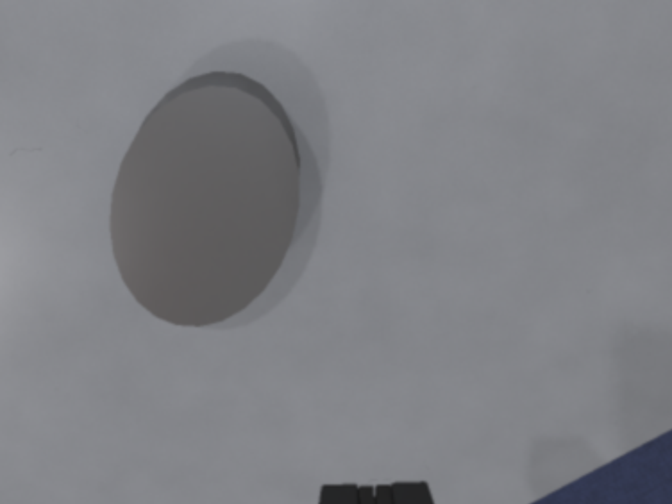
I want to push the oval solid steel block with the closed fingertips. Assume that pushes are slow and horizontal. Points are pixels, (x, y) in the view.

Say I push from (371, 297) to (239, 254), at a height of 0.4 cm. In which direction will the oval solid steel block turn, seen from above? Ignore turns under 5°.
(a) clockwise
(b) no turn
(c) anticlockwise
a
